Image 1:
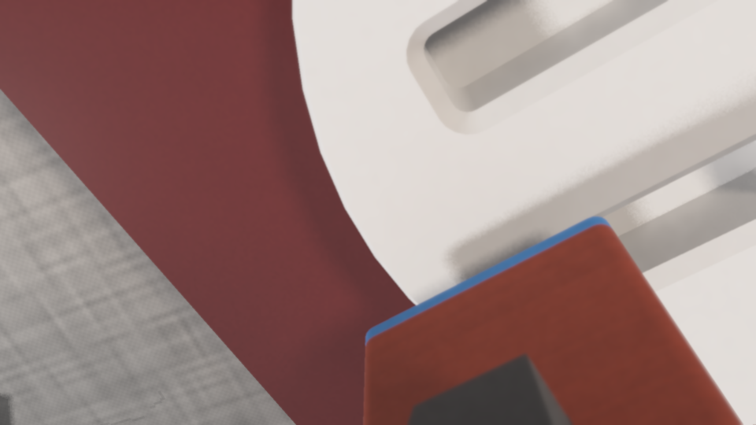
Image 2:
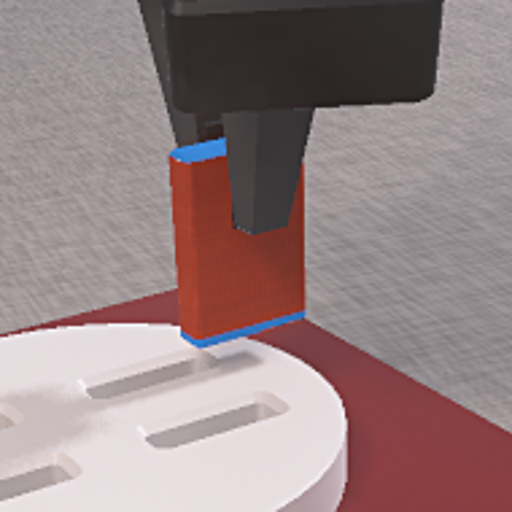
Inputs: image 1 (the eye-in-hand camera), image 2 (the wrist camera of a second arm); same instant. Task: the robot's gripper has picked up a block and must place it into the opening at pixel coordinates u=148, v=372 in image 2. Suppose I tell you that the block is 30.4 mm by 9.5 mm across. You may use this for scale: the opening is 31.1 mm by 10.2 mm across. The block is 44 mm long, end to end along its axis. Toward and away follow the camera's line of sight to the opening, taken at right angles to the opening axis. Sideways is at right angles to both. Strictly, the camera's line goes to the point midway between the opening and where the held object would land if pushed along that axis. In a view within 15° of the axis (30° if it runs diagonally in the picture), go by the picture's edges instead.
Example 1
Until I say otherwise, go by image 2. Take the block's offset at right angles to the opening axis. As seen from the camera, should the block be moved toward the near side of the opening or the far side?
near

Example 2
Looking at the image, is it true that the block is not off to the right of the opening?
No

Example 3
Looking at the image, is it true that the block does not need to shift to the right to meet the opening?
Yes
